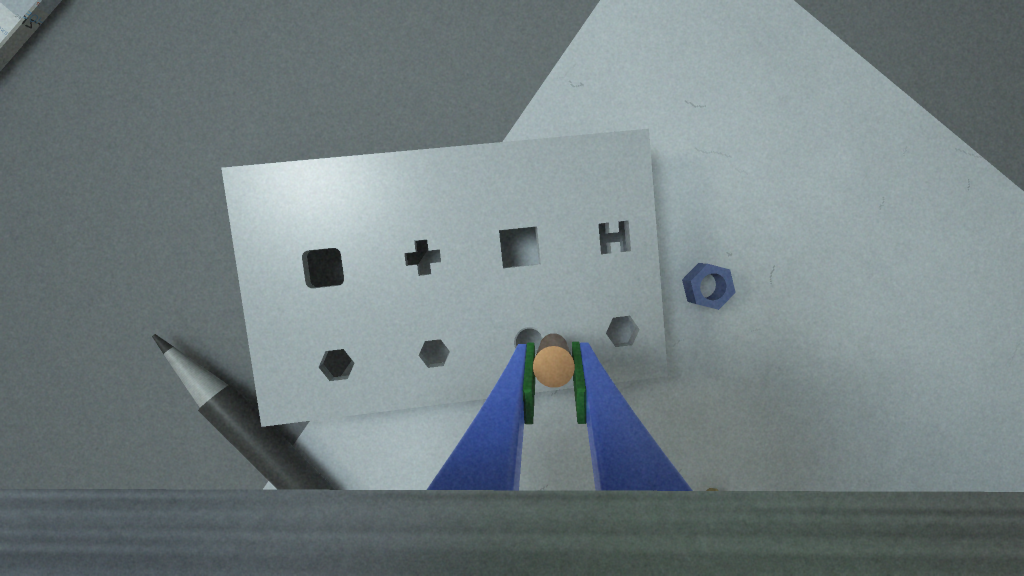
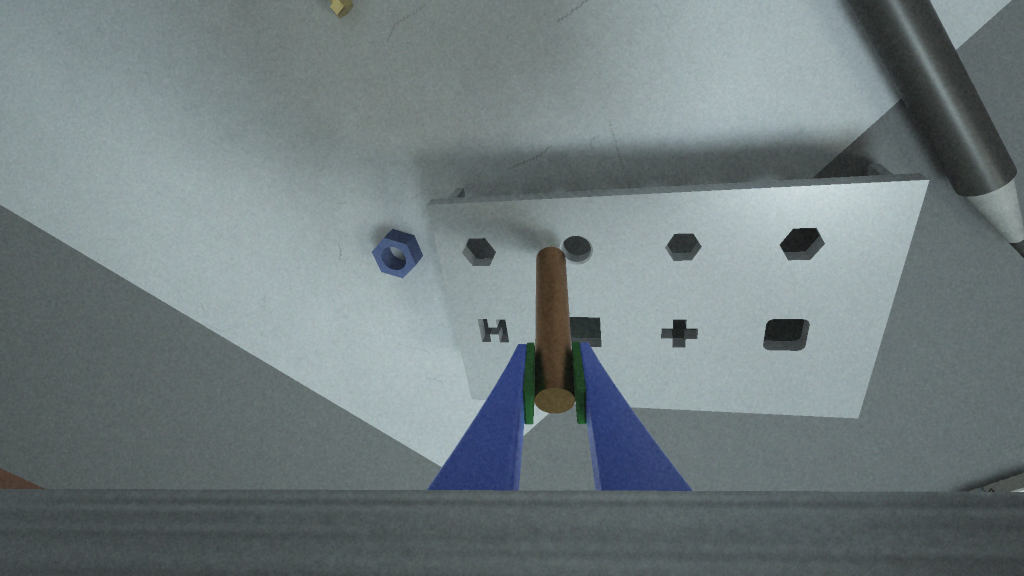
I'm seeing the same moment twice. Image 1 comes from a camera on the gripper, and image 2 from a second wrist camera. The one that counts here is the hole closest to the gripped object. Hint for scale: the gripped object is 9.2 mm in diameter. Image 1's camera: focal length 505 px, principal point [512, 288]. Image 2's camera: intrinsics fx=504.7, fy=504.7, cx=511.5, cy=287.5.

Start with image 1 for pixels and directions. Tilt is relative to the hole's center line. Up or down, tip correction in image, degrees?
Up 7.0°
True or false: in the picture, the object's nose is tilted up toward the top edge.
False
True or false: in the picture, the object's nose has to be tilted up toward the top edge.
True
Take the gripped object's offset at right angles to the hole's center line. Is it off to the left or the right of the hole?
right
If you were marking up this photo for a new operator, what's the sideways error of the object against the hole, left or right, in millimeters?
Right, 7.1 mm
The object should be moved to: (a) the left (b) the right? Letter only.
a
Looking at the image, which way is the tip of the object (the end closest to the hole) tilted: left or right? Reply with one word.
right
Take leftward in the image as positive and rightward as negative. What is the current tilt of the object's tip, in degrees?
-8.9°
